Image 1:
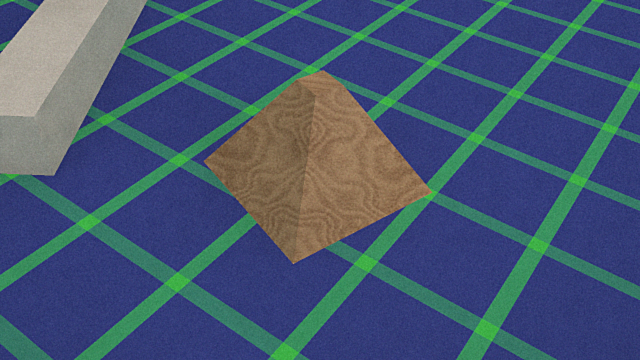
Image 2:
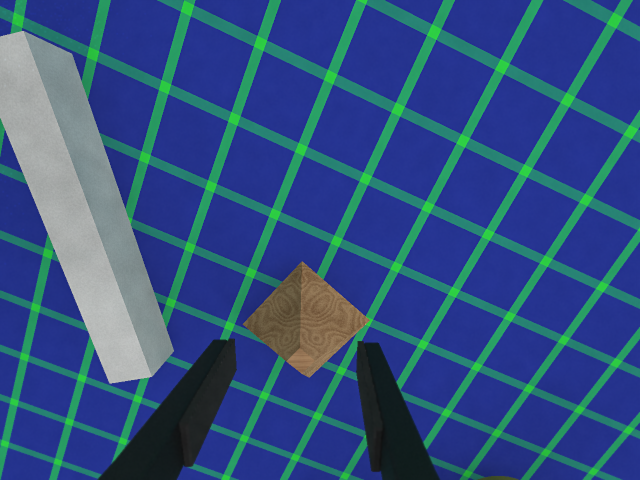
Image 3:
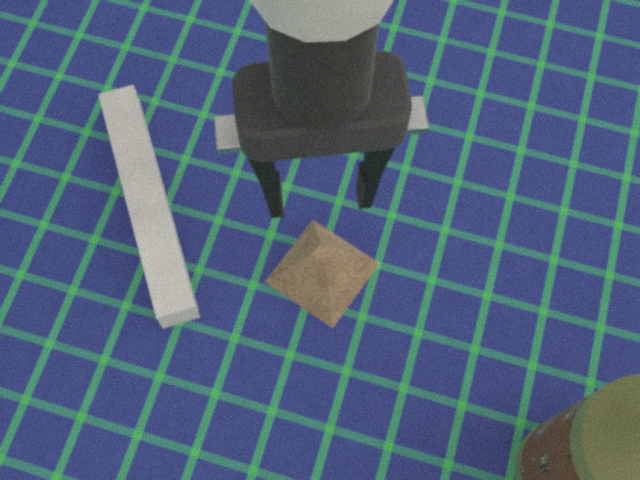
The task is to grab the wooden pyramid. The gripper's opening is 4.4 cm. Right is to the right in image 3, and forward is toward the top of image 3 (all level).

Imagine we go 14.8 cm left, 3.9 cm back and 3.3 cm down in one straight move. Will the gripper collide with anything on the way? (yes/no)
no
